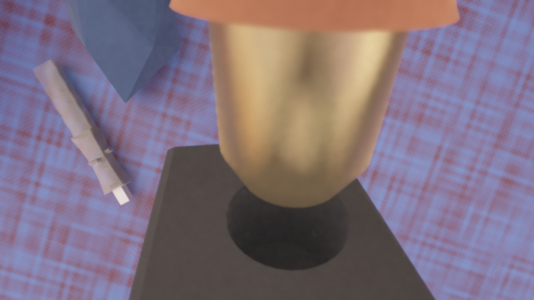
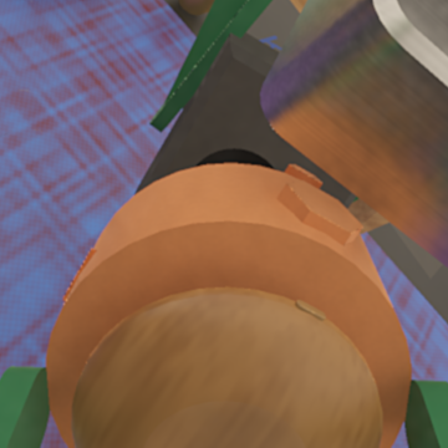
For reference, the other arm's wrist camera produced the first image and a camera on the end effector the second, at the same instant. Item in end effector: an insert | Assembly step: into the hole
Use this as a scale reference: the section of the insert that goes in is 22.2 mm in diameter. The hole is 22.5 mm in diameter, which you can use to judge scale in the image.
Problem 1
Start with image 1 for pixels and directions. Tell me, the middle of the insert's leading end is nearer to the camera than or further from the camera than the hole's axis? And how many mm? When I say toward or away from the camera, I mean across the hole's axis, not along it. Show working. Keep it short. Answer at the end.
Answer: Image 1: leading end at (291, 170), hole at (287, 213)
Image 2: leading end at (233, 212), hole at (234, 194)
Let g be the gap along the axis, d the offset away from image 1's camera, and s the offset to the right in image 1
s ≈ 0.0 mm
In image 1 it looks 6.8 mm out along the axis: 0.67 g + 0.74 d = 6.8
In image 2 it looks 0.0 mm across the axis (right is positive): -0.71 d - 0.71 s = 0.0
Solving: g = 10.1 mm, d = 0.0 mm
Final answer: 0.0 mm
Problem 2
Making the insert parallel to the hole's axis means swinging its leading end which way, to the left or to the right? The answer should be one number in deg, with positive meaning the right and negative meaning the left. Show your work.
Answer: Leading end at (291, 170)
20 mm back along its center line: (303, 41)
If it were straight, that would be at (303, 41)
The difference has a component of 0.5 px to the right
At about 8.35 px/mm, that's 0.5 / 8.35 = 0.1 mm
Its tail end leans asin(0.1 / 20) = 0° that way
Final answer: 0
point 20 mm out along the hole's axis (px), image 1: (296, 116)
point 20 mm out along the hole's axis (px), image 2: (232, 233)
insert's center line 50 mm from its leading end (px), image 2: (228, 371)
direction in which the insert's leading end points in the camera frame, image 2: [0.01, -0.28, 0.96]
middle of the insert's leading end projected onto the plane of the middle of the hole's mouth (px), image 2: (234, 194)
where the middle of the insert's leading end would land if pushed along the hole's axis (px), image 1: (287, 213)
